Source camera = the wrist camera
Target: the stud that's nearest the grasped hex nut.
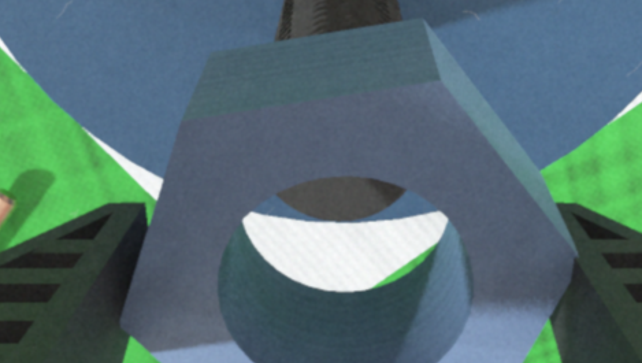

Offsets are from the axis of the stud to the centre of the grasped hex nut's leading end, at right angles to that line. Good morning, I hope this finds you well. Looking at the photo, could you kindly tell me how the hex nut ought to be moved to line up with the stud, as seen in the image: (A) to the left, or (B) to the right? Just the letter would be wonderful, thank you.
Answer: A
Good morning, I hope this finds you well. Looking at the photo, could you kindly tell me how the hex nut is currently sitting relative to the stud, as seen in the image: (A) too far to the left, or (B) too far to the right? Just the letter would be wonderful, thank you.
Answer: B
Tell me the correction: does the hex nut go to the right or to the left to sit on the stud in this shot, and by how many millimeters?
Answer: To the left, 0.7 millimeters
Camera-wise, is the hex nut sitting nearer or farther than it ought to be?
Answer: nearer
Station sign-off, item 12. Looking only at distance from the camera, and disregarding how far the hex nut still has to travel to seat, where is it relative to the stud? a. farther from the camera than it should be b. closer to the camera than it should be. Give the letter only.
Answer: b
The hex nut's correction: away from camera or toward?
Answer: Away from the camera.
